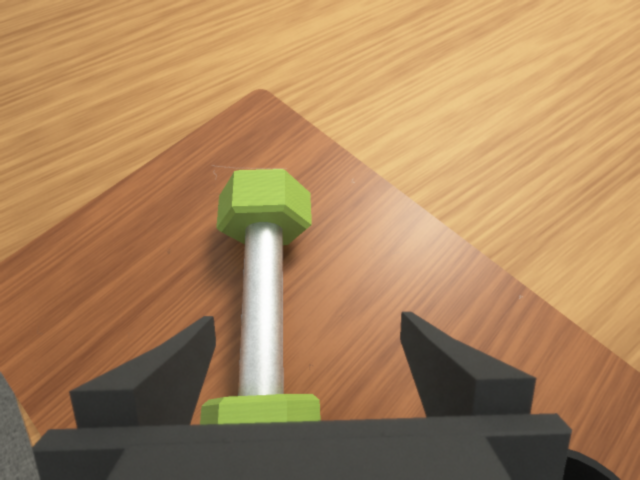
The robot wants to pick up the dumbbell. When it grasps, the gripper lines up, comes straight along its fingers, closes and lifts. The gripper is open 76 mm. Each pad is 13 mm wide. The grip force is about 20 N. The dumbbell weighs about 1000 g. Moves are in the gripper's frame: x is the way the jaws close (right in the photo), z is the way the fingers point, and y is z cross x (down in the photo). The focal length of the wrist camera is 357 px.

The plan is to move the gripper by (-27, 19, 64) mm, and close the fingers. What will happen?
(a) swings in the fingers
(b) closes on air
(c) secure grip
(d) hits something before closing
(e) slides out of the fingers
c

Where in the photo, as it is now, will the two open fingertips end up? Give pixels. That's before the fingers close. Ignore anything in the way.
(199, 306) and (327, 303)

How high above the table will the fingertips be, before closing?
27 mm
